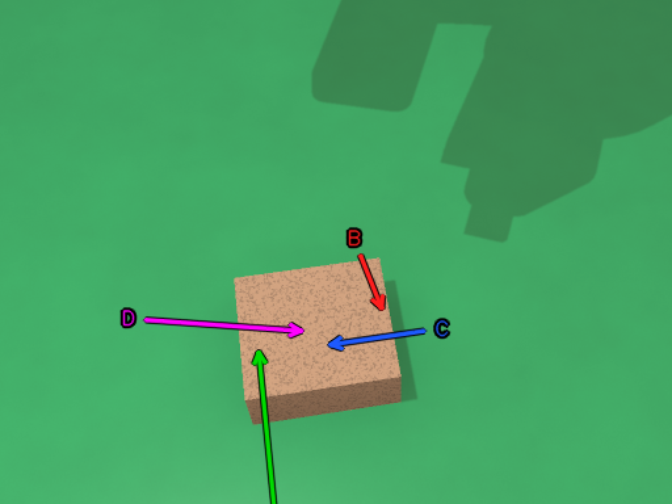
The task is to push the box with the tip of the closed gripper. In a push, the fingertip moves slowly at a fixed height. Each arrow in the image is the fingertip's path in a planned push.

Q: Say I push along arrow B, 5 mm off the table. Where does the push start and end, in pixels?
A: From (360, 255) to (381, 308)

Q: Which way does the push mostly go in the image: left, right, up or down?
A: down

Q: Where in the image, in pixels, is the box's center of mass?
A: (317, 340)

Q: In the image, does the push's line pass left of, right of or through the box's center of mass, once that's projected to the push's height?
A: Right of it

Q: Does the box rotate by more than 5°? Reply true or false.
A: true
